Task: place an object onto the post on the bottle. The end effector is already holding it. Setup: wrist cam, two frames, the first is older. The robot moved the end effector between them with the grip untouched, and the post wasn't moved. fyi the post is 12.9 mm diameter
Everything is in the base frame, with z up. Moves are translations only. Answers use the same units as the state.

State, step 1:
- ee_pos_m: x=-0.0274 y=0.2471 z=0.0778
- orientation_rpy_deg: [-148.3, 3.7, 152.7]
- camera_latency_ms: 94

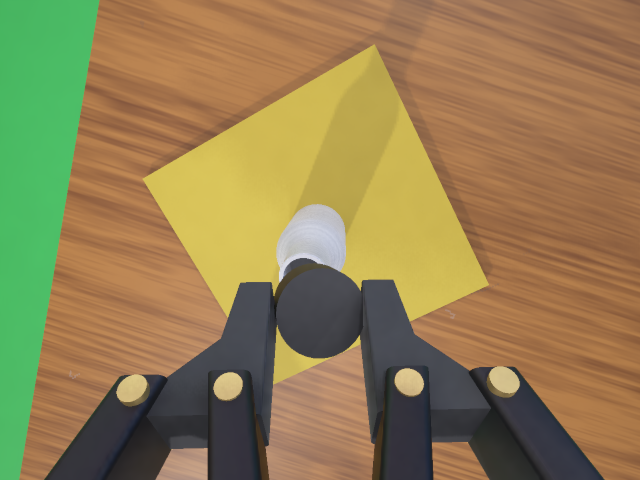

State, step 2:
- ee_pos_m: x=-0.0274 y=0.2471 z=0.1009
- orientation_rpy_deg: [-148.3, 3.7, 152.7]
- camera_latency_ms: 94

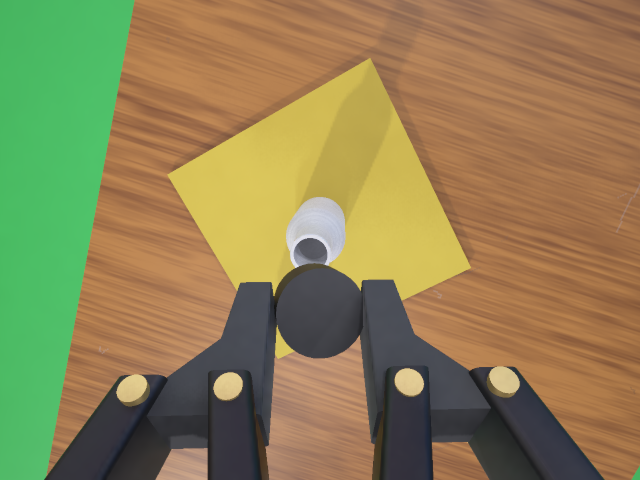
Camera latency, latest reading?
94 ms
